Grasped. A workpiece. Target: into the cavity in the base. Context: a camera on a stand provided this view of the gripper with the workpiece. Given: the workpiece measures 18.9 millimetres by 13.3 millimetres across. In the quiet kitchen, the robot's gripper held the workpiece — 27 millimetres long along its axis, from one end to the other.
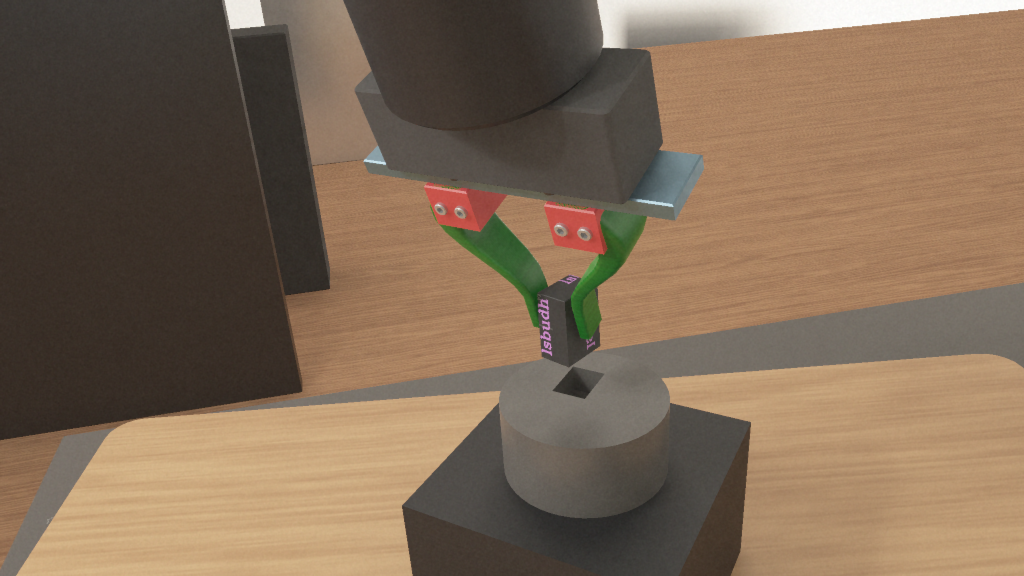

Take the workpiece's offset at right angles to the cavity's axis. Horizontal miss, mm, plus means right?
-3 mm
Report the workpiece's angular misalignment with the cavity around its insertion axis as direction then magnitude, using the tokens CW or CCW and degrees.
CW 14
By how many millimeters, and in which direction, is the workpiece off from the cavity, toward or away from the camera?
9 mm toward the camera
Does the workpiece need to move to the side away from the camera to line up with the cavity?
Yes
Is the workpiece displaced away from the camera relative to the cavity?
No
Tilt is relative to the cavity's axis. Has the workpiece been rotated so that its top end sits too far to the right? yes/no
no
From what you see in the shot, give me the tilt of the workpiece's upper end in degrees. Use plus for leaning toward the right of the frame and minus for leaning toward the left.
-2°
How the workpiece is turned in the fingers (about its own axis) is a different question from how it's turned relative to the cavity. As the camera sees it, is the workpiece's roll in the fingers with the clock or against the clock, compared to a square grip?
with the clock
